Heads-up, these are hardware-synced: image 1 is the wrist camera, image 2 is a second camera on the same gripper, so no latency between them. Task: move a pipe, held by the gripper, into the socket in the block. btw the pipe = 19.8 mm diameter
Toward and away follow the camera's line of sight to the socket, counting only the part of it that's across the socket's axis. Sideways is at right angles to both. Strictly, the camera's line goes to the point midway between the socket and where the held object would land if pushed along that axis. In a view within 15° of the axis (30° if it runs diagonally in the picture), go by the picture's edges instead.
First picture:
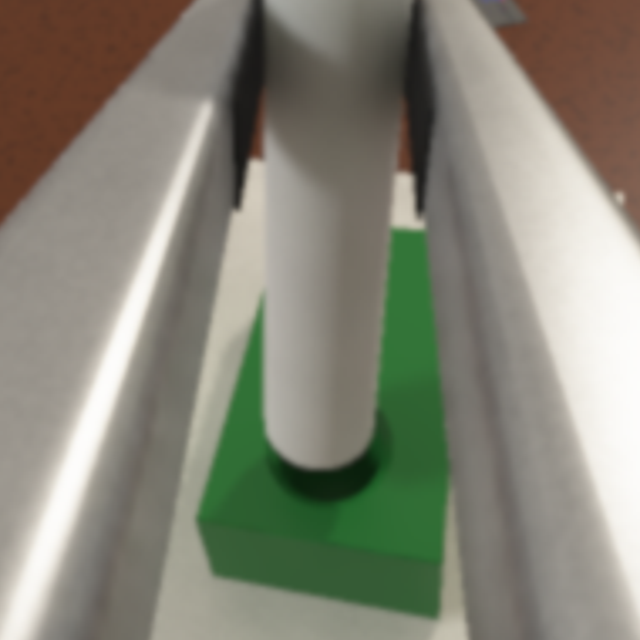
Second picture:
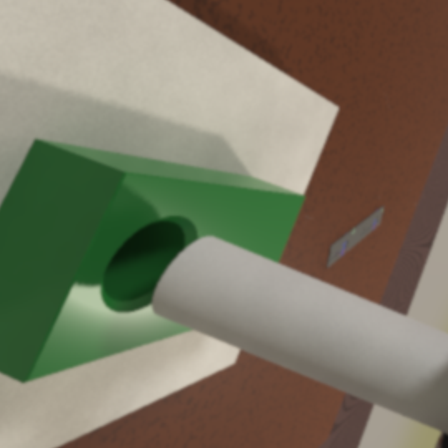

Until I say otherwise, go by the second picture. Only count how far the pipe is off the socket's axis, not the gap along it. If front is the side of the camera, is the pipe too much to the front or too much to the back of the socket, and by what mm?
Too much to the front, 1.8 mm.

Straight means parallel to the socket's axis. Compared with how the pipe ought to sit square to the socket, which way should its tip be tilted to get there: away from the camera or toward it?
Away from the camera
